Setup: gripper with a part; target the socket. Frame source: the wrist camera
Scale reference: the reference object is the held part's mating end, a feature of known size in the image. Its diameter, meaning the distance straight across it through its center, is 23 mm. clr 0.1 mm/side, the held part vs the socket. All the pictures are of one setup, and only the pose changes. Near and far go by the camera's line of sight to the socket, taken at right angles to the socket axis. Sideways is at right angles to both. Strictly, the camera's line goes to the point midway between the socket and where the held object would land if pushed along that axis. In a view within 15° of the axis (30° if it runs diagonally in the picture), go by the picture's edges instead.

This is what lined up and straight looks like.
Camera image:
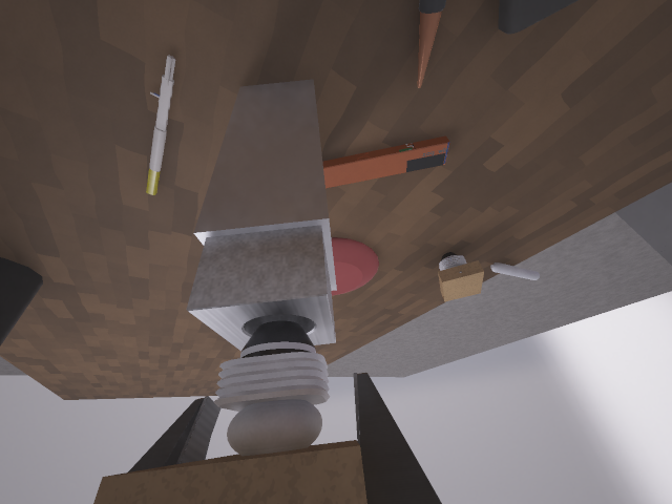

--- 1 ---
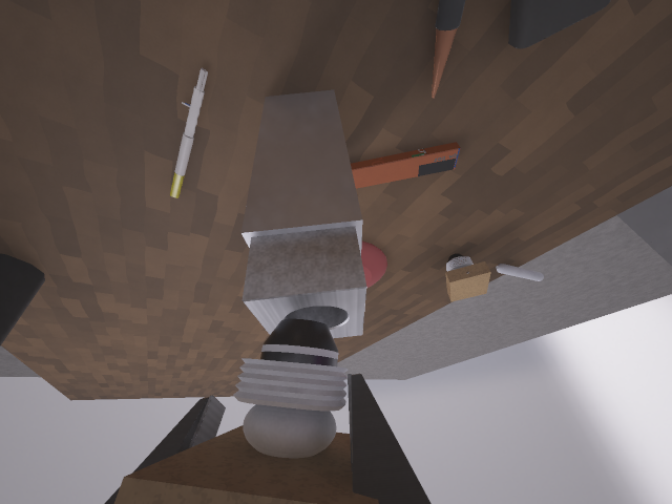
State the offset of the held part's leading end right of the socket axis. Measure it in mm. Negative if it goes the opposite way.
-4.3

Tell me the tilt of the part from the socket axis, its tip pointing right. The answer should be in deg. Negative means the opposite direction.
+9.4

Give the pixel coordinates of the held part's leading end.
[304, 324]

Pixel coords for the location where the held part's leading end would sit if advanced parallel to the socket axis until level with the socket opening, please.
[304, 308]

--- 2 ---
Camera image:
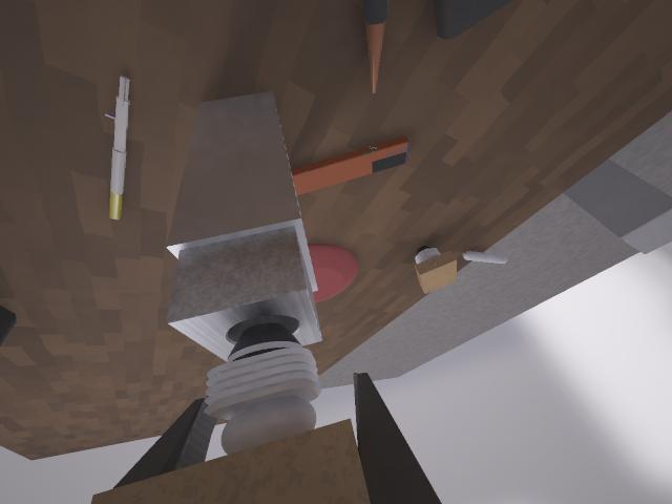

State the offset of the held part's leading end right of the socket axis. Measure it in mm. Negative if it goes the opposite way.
-0.1

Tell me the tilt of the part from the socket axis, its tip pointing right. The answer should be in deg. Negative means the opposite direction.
0.0

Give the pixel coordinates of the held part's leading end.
[264, 332]

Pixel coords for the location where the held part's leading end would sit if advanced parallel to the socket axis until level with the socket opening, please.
[264, 332]

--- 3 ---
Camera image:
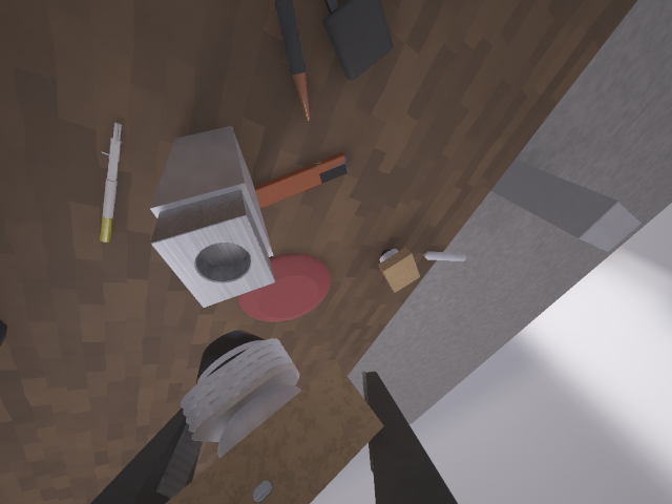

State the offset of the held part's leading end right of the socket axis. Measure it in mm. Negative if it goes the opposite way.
-0.9

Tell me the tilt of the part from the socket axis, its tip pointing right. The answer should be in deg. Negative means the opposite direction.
-19.4

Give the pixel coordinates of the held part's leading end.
[226, 345]

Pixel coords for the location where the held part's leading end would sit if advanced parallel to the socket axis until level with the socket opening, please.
[222, 261]

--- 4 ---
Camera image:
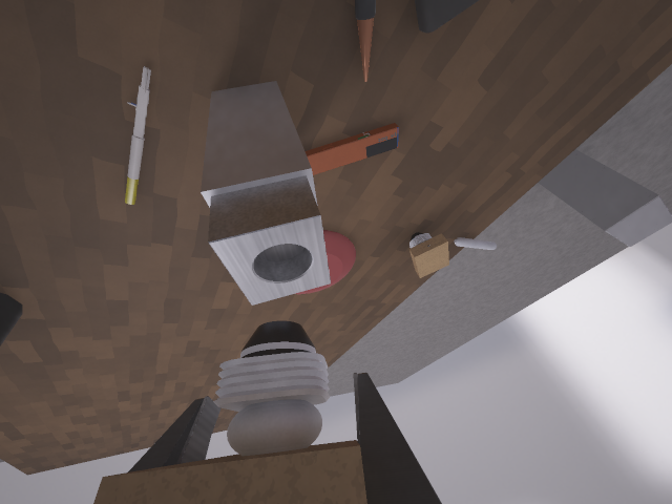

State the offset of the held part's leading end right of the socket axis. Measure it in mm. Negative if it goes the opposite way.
-5.1

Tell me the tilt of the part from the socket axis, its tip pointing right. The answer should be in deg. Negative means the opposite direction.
+10.0

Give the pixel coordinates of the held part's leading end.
[280, 329]

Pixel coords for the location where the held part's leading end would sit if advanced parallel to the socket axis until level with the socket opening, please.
[271, 269]

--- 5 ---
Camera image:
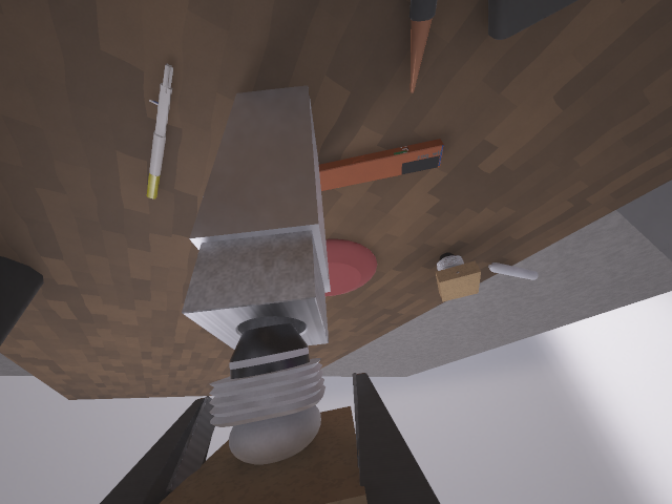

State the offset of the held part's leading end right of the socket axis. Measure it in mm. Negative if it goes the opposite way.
-1.6

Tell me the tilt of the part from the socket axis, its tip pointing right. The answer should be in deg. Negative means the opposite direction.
-8.7

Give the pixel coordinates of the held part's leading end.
[268, 328]

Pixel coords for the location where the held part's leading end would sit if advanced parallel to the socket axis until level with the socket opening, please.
[268, 320]

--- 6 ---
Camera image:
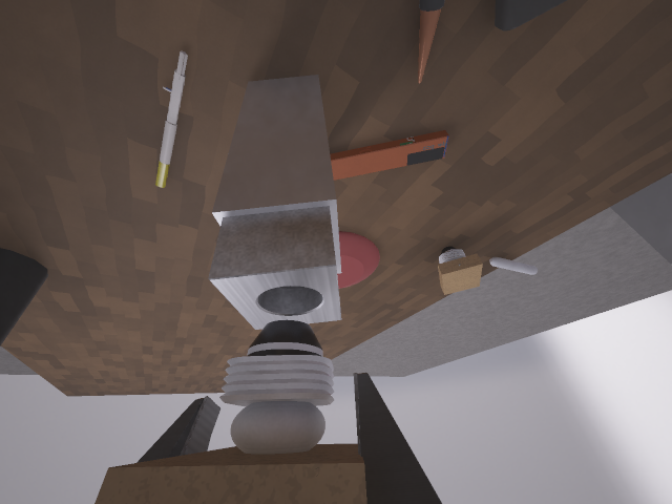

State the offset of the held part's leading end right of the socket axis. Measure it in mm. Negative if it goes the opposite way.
-0.7

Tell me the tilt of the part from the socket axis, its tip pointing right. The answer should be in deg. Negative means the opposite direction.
+4.1

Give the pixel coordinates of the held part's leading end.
[288, 327]

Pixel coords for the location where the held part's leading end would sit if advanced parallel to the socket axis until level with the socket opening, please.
[288, 300]

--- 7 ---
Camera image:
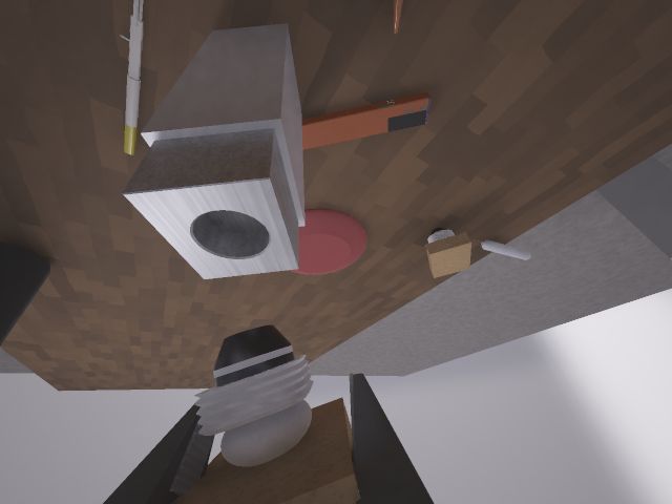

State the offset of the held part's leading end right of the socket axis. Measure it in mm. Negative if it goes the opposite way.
+9.2

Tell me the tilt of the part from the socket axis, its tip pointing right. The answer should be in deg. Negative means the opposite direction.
-17.9

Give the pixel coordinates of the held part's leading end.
[249, 332]

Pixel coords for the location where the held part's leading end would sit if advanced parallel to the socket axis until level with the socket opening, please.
[256, 264]
